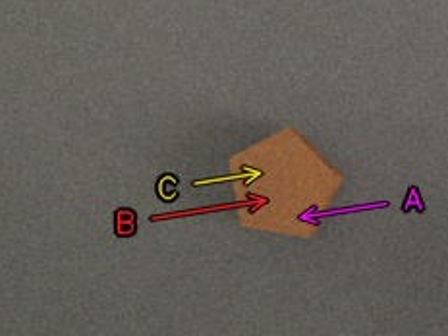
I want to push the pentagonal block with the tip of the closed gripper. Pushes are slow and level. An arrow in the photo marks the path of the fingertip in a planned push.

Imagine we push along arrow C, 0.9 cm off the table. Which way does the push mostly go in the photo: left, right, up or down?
right

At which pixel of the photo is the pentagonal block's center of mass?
(285, 185)

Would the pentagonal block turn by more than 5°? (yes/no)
yes
